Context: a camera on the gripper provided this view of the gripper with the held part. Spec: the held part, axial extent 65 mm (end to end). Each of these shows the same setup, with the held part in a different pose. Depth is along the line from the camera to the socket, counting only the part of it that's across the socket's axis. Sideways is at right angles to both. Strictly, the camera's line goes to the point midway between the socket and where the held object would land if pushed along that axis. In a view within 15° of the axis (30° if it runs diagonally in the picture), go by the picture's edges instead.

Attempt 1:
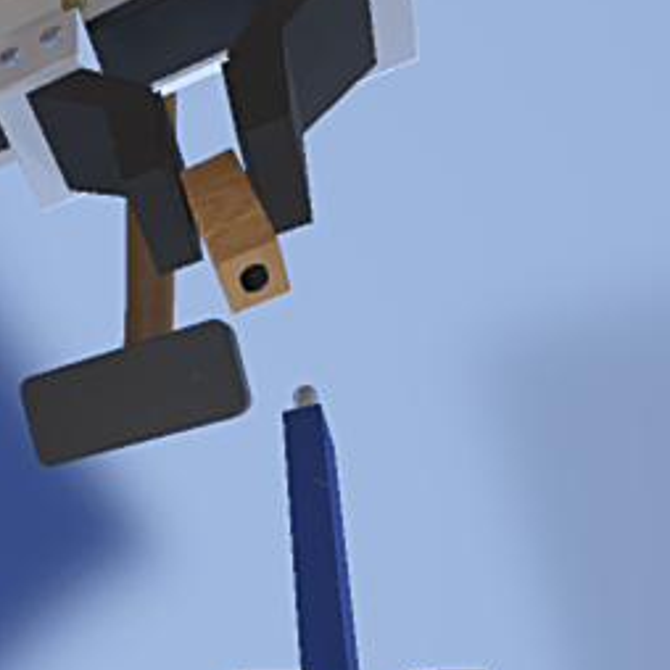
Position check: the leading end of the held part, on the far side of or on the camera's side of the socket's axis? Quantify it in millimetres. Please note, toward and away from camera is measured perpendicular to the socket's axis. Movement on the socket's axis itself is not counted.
5.3 mm to the far side

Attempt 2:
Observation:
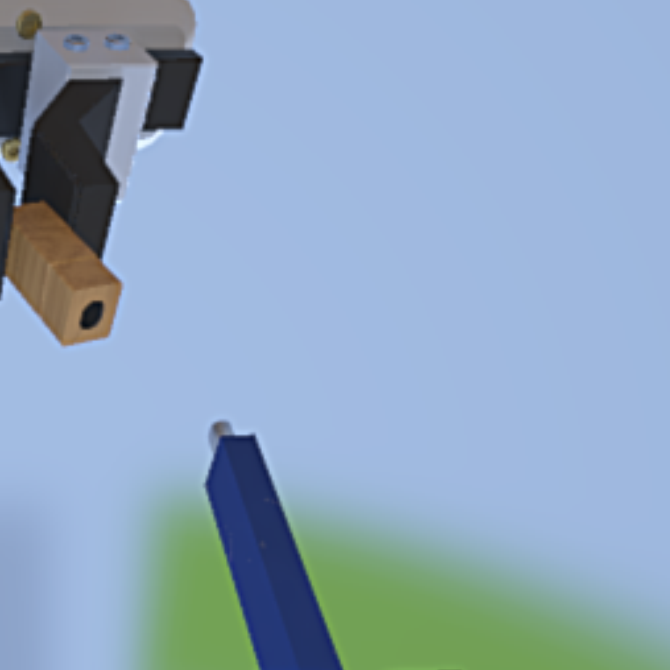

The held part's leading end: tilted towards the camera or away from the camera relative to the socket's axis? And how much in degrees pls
16 degrees away

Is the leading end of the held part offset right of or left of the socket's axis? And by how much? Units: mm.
2.3 mm right

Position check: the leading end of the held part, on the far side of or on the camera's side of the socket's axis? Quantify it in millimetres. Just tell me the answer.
8.8 mm to the far side

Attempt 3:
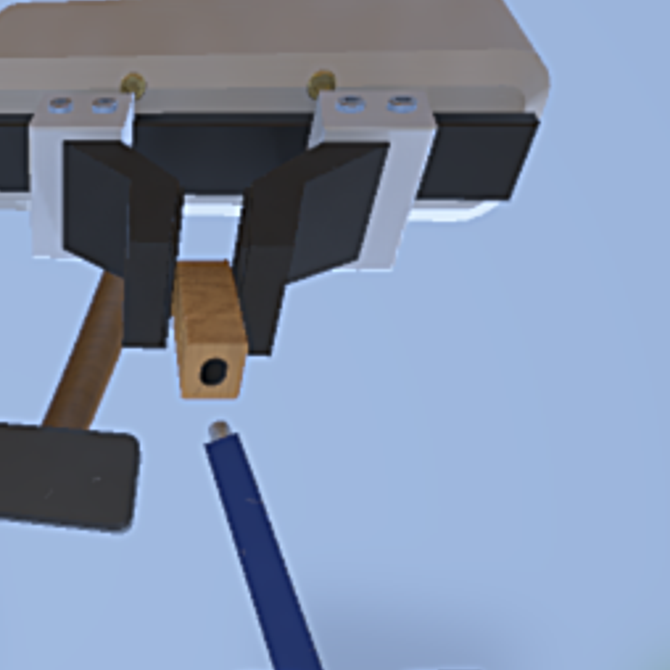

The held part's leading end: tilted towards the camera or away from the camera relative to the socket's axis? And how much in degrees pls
5 degrees towards

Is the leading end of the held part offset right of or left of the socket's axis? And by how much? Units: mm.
0.4 mm left

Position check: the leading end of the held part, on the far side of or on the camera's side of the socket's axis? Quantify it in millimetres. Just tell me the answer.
1.7 mm to the far side

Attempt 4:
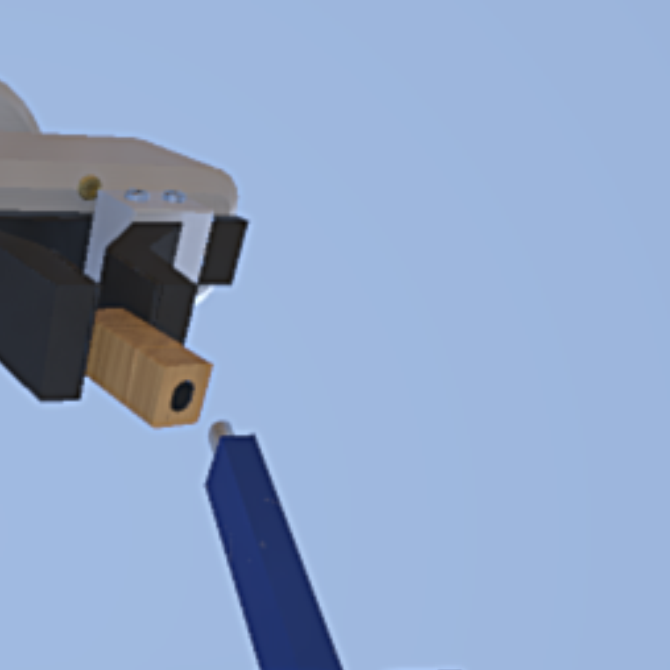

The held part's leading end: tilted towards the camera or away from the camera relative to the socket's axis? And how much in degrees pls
9 degrees away

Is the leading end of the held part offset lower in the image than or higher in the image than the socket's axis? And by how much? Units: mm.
1.0 mm lower

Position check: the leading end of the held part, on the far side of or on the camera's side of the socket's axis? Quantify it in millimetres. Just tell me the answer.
0.6 mm to the far side

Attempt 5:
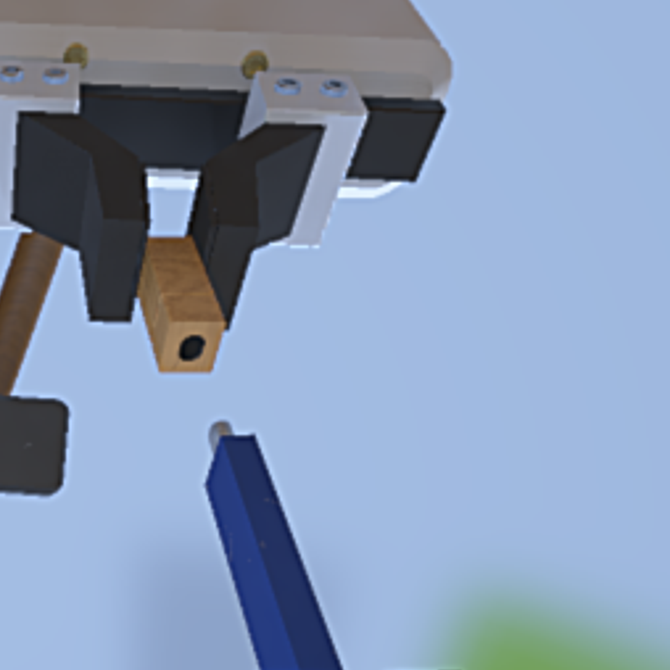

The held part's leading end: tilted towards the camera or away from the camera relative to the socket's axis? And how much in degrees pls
0 degrees

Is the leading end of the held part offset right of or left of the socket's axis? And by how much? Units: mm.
0.0 mm

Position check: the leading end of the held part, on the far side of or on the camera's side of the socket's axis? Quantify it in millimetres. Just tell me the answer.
0.0 mm

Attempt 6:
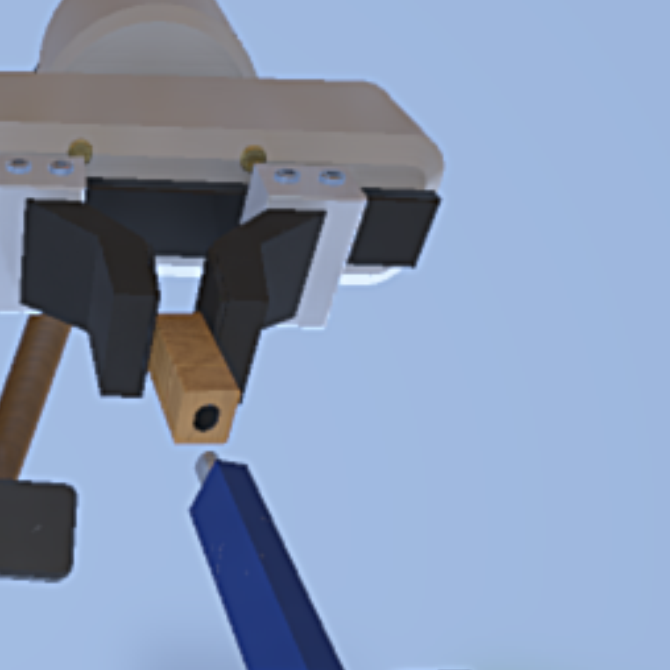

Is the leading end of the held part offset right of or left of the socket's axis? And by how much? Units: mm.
2.3 mm left

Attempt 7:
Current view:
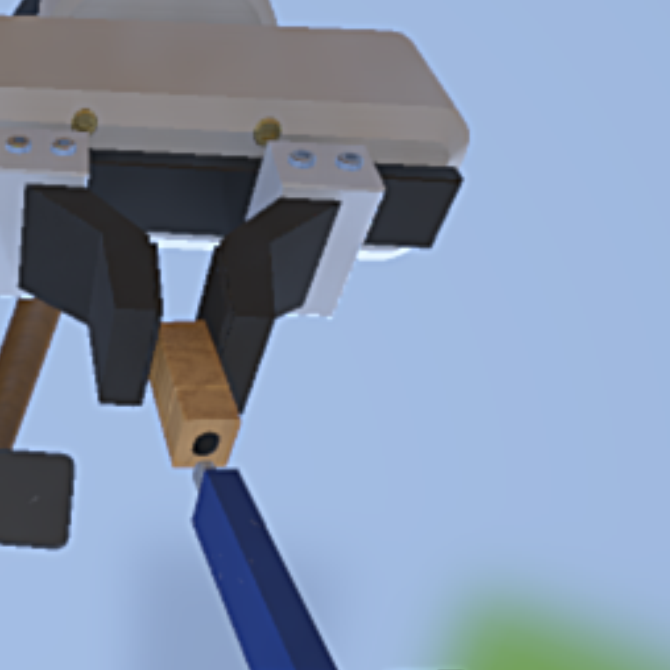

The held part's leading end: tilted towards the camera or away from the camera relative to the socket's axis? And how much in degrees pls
8 degrees away

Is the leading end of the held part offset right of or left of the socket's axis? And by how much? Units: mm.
1.4 mm left

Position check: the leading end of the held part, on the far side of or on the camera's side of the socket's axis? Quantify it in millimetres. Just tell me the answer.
0.8 mm to the camera's side

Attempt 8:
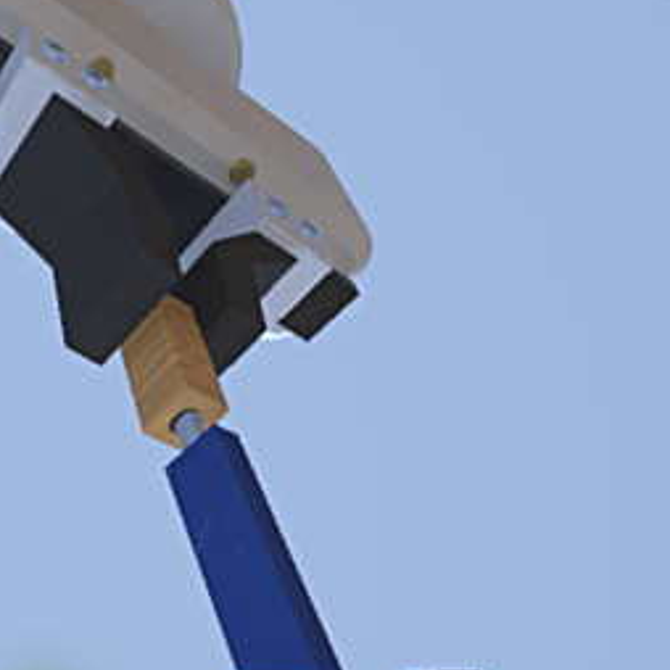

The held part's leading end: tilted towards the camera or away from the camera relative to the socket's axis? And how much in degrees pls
3 degrees towards

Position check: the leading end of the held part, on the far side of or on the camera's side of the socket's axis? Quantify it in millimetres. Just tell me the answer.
3.9 mm to the camera's side
